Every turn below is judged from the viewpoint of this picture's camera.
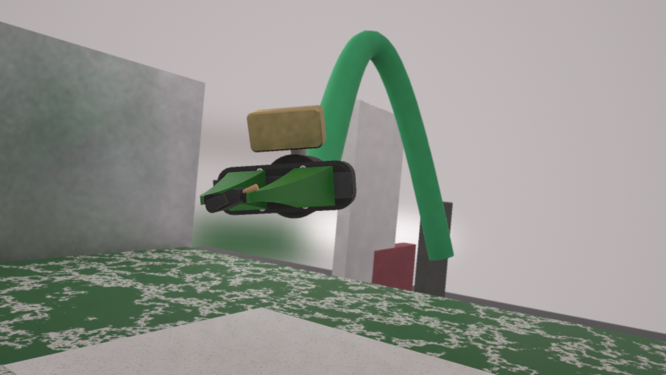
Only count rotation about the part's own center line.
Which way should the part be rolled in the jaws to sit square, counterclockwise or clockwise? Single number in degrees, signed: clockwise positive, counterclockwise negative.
+21

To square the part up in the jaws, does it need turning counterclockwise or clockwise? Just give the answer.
Clockwise
